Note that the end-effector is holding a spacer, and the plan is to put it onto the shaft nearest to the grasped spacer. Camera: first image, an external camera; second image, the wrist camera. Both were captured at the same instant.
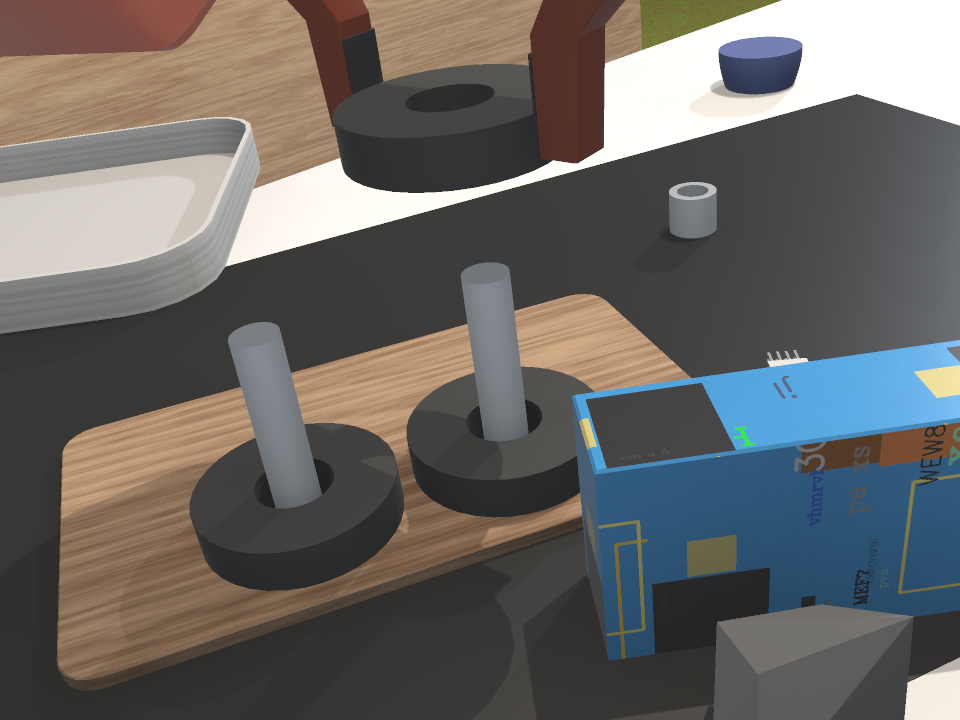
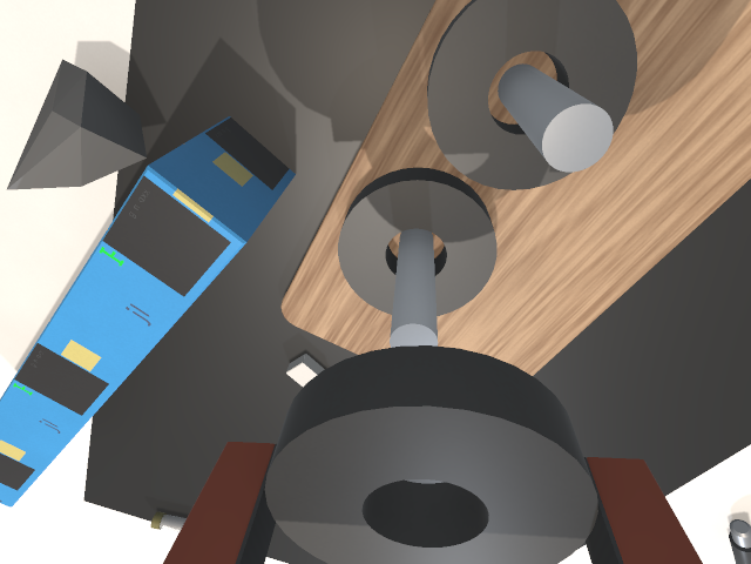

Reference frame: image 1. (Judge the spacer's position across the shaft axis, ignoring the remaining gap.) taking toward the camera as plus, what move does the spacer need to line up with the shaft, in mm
+0.7 mm
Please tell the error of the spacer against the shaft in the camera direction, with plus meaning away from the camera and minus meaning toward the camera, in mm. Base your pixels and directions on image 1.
+0.7 mm
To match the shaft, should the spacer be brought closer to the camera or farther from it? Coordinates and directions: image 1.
Closer
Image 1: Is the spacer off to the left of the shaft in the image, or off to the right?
It's off to the left.
